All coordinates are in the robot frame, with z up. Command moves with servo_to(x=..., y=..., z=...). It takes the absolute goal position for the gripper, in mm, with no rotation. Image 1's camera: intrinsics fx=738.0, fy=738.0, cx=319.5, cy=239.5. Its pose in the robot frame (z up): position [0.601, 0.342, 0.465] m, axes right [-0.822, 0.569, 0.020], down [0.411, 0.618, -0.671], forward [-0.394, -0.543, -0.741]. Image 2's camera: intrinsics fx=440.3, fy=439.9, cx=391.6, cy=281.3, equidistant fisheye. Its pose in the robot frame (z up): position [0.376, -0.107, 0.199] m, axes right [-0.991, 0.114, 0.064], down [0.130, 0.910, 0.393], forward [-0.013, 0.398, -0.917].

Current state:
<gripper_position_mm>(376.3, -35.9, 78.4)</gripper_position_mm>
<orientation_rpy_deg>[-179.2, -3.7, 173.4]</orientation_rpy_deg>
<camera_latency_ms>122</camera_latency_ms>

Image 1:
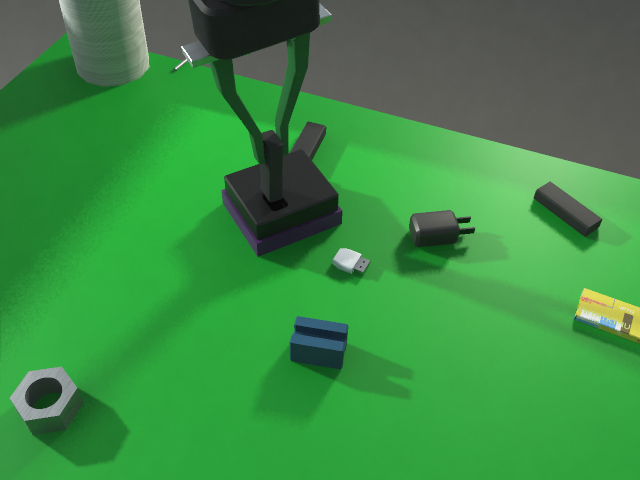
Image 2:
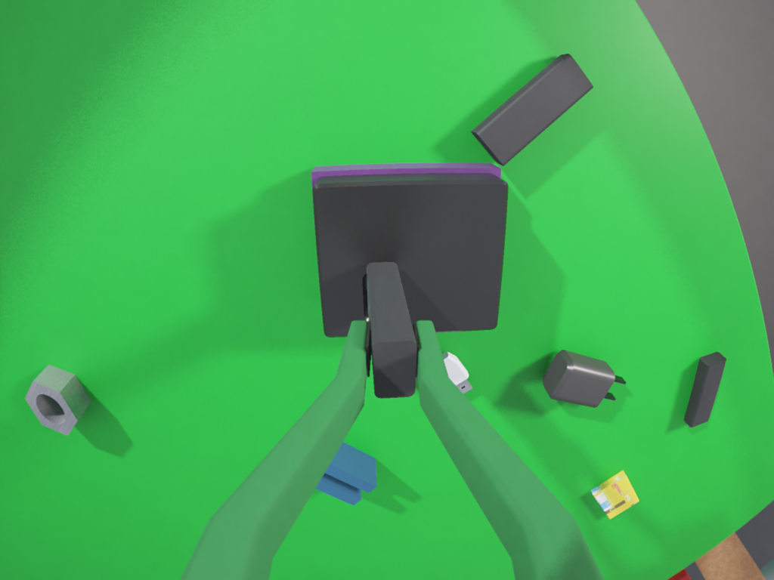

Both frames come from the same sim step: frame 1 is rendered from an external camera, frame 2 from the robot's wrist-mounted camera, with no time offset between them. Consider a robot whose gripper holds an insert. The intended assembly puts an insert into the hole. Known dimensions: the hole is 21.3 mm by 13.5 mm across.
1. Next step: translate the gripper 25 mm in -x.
servo_to(x=351.3, y=-35.9, z=78.4)
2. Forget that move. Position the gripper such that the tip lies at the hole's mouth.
servo_to(x=377.1, y=-29.3, z=75.7)
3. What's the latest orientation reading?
[-179.2, -3.7, 173.4]
